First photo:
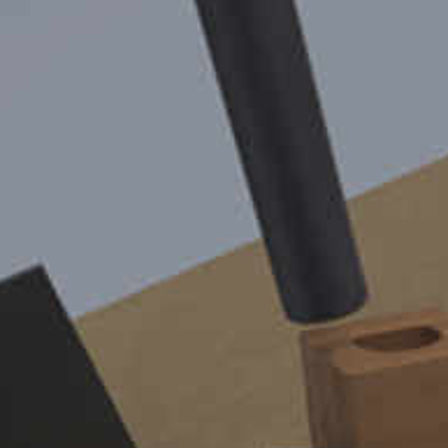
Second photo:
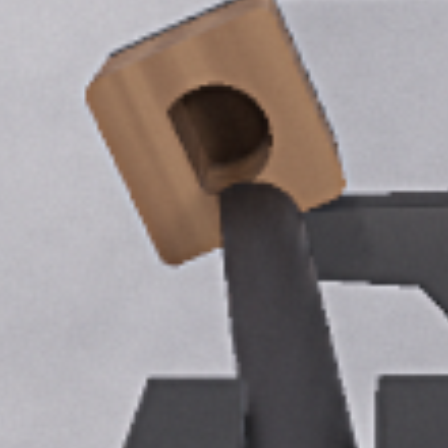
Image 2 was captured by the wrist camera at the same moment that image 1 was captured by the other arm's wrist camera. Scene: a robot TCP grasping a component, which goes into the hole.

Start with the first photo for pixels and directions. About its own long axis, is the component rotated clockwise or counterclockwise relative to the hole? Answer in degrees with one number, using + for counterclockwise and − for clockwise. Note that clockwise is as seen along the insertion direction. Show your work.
Across its tip, its midline runs from (291, 318) to (365, 301)
Matched to the hole, that would run from (292, 322) to (362, 297)
So it's rolled about 20° clockwise
Answer: -20

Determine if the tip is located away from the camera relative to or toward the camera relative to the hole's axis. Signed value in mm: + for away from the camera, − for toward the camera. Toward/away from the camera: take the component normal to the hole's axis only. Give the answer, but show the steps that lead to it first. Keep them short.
Tip at (328, 309), hole at (397, 337)
Gap along the axis ≈ 4.6 mm
Pushed straight in, it lands at (332, 350)
Its miss has a component of 6.8 px toward the camera
Scale that way ≈ 2.67 px/mm
Offset = 6.8 / 2.67 = 2.5 mm
Answer: -2.5

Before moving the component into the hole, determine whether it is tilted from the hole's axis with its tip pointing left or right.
right

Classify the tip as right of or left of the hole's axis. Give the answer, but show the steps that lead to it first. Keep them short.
Tip at (328, 309), hole at (397, 337)
Gap along the axis ≈ 4.6 mm
Pushed straight in, it lands at (332, 350)
Its miss has a component of 66.4 px left
Scale that way ≈ 8.97 px/mm
Offset = 66.4 / 8.97 = 7.4 mm
Answer: left

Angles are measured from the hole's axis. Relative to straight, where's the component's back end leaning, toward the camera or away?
It's leaning toward the camera.

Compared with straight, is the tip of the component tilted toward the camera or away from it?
The tip is tilted 3° away from the camera.
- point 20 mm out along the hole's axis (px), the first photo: (384, 158)
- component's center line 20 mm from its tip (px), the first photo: (279, 127)
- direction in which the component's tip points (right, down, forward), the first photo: [0.22, 0.89, 0.40]
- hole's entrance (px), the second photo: (215, 140)
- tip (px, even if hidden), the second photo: (250, 228)
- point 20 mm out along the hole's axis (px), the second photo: (209, 181)
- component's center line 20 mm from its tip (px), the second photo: (265, 319)
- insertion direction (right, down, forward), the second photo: [-0.01, -0.24, 0.97]
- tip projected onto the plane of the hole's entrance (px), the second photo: (251, 218)

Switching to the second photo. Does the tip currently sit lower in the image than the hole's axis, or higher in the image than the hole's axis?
lower

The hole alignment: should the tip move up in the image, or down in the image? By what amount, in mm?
7.2 mm up
